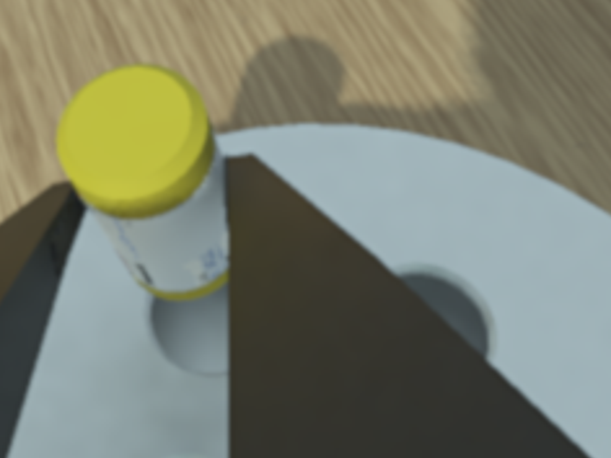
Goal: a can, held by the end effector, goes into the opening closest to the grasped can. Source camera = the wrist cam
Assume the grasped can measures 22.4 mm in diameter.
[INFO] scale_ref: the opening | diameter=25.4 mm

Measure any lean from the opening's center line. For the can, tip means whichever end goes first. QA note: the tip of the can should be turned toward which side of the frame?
Left
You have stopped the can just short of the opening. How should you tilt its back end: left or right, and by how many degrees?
Right, 9°
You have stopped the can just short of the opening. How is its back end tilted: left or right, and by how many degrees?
Left, 9°
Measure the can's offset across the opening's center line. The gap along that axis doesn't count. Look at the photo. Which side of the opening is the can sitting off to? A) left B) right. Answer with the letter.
A
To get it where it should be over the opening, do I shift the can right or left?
right
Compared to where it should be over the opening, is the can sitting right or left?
left
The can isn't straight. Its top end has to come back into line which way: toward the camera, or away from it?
away
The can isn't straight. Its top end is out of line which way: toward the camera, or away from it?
toward
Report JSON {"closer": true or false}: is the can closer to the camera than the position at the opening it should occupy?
{"closer": false}
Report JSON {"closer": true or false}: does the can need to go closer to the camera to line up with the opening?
{"closer": true}
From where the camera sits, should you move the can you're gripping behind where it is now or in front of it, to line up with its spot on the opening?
In front
